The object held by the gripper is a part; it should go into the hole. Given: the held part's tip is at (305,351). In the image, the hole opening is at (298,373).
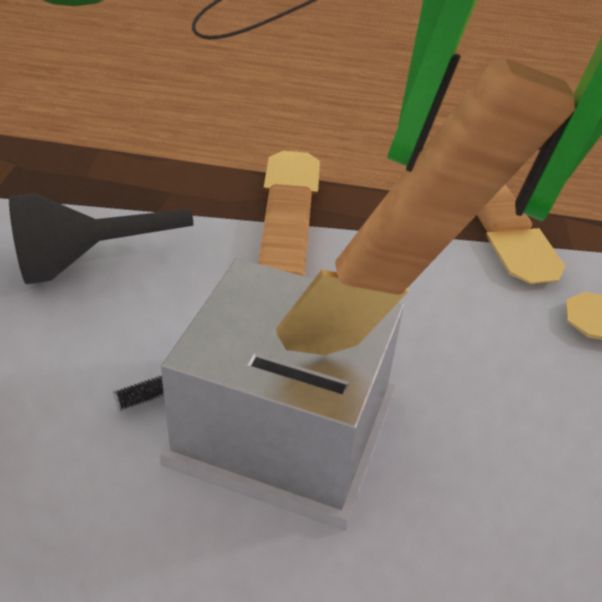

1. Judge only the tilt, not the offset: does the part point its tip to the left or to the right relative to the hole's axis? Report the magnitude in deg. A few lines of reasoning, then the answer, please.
Tip at (305,351)
50 mm back along its center line: (394,248)
If it were straight, that would be at (316,214)
The difference has a component of 79.5 px to the right
At about 3.98 px/mm, that's 79.5 / 3.98 = 20.0 mm
Its back end leans asin(20.0 / 50) = 24° that way, so its tip points to the left
Answer: 24° left
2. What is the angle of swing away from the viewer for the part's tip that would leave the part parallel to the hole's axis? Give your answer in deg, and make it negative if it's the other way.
-7
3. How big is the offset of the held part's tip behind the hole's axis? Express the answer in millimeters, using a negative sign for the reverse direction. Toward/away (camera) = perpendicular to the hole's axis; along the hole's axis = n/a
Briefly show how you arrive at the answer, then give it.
Tip at (305,351), hole at (298,373)
Gap along the axis ≈ 3.2 mm
Pushed straight in, it lands at (304,358)
Its miss has a component of 15.3 px away from the viewer
Scale that way ≈ 2.48 px/mm
Offset = 15.3 / 2.48 = 6.2 mm
Answer: 6.2
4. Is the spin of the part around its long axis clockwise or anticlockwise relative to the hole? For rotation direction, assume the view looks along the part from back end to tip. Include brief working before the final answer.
Across its tip, its midline runs from (285,348) to (324,353)
Matched to the hole, that would run from (287,339) to (323,363)
So it's rolled about 32° anticlockwise
Answer: Anticlockwise
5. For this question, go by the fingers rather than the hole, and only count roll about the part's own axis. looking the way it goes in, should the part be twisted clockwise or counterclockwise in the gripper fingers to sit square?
clockwise
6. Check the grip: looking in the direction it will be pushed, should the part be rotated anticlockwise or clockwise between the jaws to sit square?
It should be rotated clockwise between the jaws.
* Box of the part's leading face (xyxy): [285, 347, 324, 355]
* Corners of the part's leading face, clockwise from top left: (285,347), (324,352), (324,355), (286,350)
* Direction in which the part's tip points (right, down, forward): [-0.44, 0.56, 0.70]
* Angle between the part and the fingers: 24°
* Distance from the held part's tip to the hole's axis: 6.3 mm
